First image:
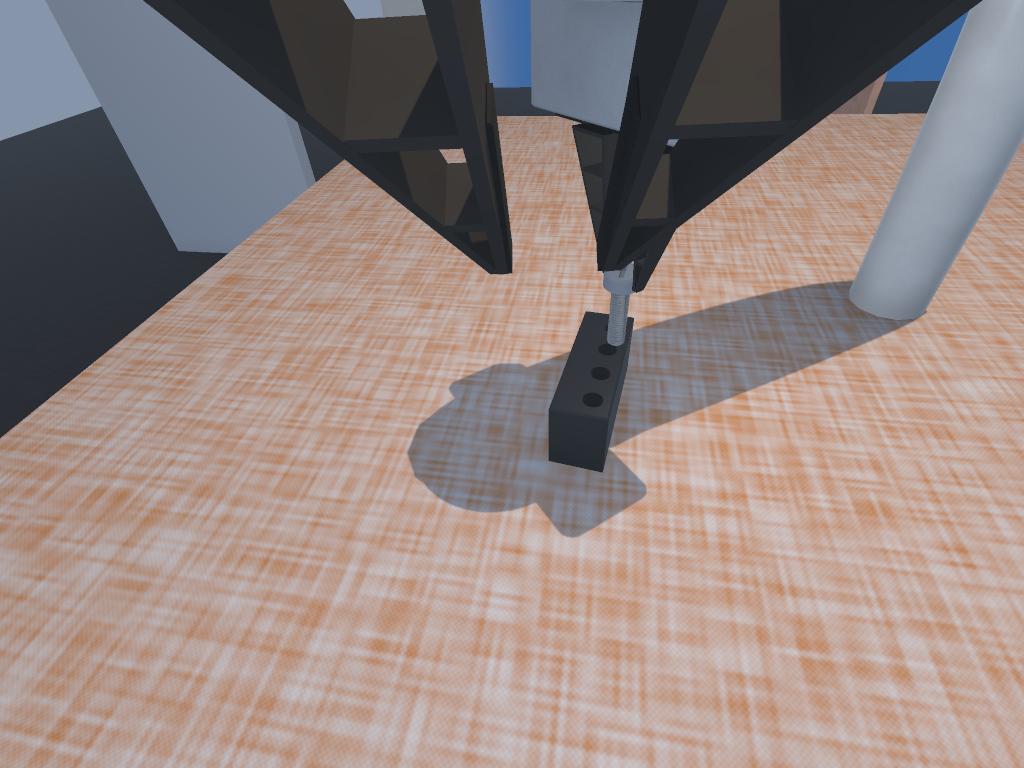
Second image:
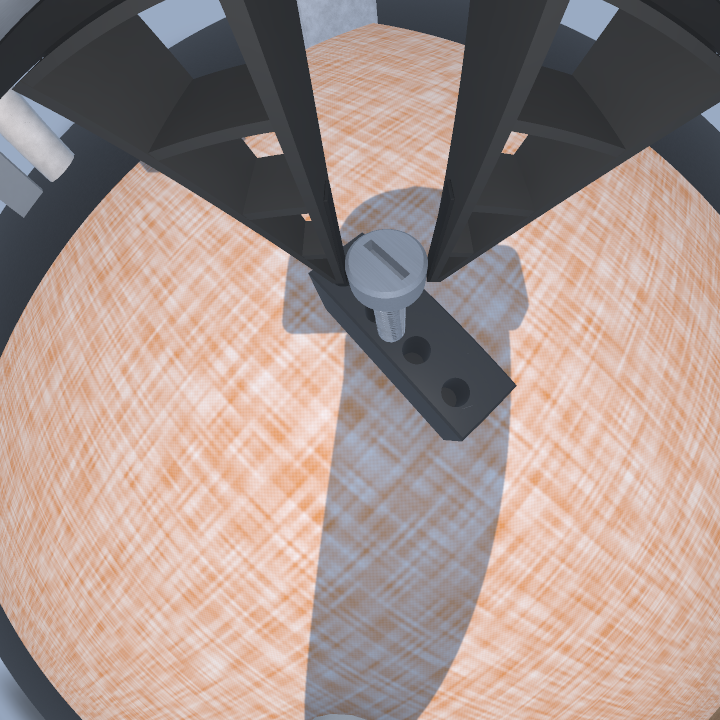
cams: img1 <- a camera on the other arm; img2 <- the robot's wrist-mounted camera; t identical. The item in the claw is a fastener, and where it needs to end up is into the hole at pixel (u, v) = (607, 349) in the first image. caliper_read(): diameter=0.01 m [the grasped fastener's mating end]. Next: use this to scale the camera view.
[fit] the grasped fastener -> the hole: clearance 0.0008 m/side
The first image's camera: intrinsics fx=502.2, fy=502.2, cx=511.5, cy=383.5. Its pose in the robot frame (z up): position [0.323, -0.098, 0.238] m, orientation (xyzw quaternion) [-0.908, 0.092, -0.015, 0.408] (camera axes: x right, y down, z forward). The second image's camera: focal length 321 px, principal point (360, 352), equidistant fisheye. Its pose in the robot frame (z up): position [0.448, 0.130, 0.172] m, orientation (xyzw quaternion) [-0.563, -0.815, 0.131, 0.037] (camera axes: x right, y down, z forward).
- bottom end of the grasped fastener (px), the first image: (615, 340)
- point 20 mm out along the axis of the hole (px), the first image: (610, 322)
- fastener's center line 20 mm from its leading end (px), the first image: (618, 311)
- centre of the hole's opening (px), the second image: (416, 350)
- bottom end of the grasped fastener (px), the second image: (391, 329)
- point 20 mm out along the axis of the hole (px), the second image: (421, 334)
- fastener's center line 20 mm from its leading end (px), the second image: (389, 305)
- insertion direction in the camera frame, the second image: [0.09, 0.25, 0.96]
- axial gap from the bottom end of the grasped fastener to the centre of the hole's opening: 14.5 mm
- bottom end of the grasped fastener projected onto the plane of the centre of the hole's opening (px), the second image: (391, 341)
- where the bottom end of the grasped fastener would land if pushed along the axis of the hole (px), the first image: (613, 360)
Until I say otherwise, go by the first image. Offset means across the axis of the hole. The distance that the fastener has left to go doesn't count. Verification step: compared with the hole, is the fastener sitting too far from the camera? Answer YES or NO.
NO
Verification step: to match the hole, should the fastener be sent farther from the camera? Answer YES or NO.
YES
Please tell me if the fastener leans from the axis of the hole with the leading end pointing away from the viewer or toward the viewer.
away
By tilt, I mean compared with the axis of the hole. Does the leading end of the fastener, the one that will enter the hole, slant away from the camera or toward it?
away
